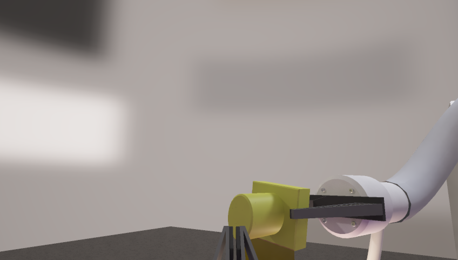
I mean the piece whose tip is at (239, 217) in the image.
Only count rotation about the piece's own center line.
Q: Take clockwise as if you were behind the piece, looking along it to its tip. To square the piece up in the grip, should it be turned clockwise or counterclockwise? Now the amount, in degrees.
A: clockwise, 7.9°
